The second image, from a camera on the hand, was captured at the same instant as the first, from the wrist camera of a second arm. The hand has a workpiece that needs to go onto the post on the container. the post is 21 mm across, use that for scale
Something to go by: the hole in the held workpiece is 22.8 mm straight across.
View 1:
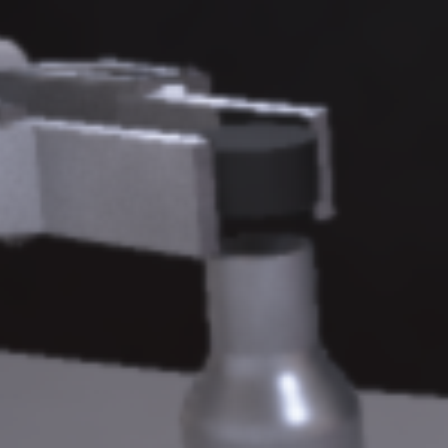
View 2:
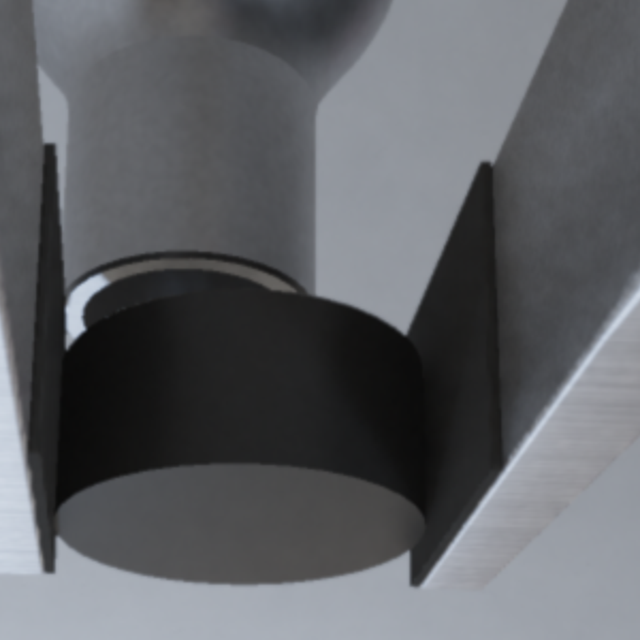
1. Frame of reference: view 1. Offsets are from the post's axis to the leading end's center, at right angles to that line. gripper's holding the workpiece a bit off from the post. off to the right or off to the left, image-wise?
to the left

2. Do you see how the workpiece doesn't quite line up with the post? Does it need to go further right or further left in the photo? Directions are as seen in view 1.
It needs to go further right.

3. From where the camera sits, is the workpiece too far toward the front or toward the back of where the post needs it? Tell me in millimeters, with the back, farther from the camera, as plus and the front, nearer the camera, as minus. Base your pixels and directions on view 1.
+6.5 mm

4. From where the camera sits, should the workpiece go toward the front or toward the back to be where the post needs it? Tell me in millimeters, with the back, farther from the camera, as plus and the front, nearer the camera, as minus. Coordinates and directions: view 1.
-6.5 mm
